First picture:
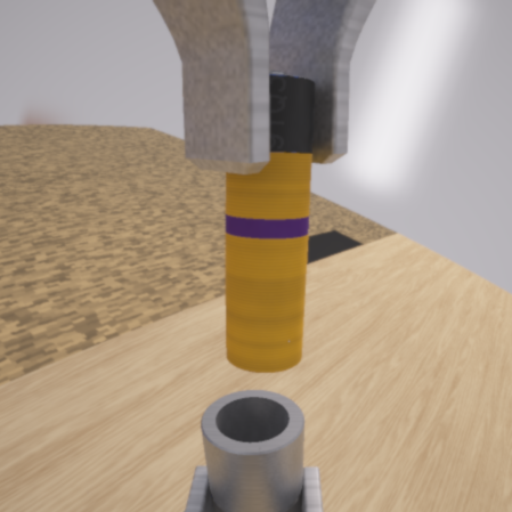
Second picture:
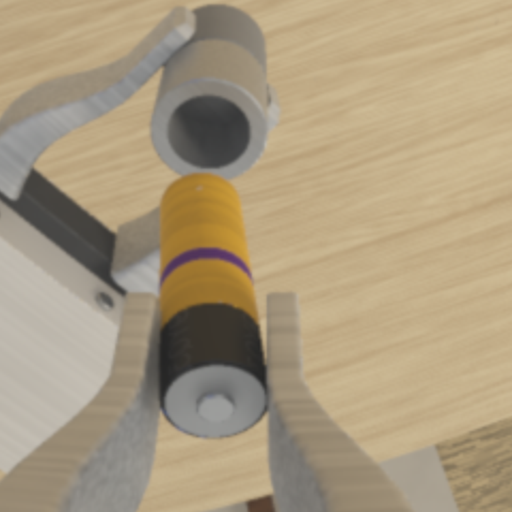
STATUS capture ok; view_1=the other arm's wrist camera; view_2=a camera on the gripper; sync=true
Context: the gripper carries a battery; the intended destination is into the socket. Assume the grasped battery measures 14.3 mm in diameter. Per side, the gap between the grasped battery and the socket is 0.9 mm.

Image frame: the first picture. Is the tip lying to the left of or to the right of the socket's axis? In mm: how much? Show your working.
Tip at (264, 357), socket at (252, 418)
Gap along the axis ≈ 18.0 mm
Pushed straight in, it lands at (266, 430)
Its miss has a component of 13.4 px to the right
Scale that way ≈ 4.67 px/mm
Offset = 13.4 / 4.67 = 2.9 mm
So: Right, 2.9 mm

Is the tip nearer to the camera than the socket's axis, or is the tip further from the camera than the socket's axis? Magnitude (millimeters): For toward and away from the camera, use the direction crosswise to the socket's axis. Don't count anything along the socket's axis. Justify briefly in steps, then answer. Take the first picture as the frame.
The first picture: tip at (264, 357), socket at (252, 418)
The second picture: tip at (200, 206), socket at (208, 132)
Let g be the gap along the axis, d the offset away from the first picture's camera, and s the offset to the right in the first picture
s ≈ 2.9 mm
In the first picture it looks 11.4 mm out along the axis: 0.79 g + 0.62 d - 0.01 s = 11.4
In the second picture it looks 13.2 mm out along the axis: 0.48 g - 0.72 d + 0.5 s = 13.2
Solving: g = 17.9 mm, d = -4.4 mm
So: Nearer, 4.4 mm

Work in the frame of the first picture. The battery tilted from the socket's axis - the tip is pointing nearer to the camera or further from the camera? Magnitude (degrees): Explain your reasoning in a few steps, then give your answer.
If it were straight, the battery would be seen about 59° from end-on
It's seen about 65° from end-on
Its rear end leans 65 - 59 = 6° further from the camera, so its tip points nearer to the camera
So: Nearer, 6°
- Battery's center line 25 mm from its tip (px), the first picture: (267, 224)
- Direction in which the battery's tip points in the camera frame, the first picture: [-0.04, 0.92, 0.40]
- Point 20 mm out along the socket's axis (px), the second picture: (203, 187)
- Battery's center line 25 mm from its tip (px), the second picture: (206, 290)
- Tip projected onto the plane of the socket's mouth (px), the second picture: (205, 156)

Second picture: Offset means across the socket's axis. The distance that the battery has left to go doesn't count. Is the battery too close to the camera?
No.
